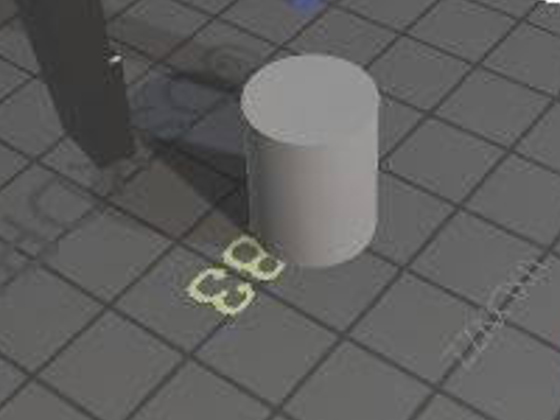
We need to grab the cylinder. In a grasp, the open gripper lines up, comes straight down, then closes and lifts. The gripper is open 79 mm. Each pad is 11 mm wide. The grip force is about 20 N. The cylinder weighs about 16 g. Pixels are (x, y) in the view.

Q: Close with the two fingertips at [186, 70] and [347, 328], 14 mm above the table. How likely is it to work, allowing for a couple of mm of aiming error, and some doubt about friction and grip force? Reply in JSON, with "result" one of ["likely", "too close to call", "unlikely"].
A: {"result": "too close to call"}
